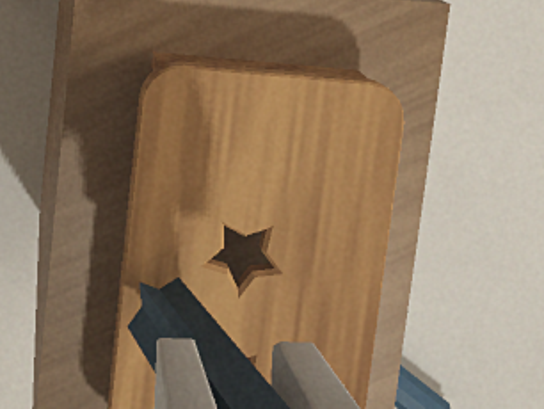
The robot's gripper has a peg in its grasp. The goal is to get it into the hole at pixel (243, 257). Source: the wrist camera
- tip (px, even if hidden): (158,308)
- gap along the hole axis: 4 mm
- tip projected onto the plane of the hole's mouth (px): (155,294)
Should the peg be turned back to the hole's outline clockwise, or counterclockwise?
clockwise
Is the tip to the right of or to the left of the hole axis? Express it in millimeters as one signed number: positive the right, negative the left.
-17
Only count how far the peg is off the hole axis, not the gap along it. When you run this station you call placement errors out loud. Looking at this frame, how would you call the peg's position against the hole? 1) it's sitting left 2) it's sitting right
1
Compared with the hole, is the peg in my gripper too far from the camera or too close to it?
It's too far from the camera.
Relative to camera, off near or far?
Far
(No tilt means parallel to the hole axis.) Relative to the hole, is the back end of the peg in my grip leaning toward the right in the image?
Yes
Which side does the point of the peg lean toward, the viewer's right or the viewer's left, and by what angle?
The viewer's left, 16°
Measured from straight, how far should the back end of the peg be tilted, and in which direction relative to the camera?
6°, away from the camera
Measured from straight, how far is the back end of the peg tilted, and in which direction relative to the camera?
6°, toward the camera
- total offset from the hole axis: 17 mm
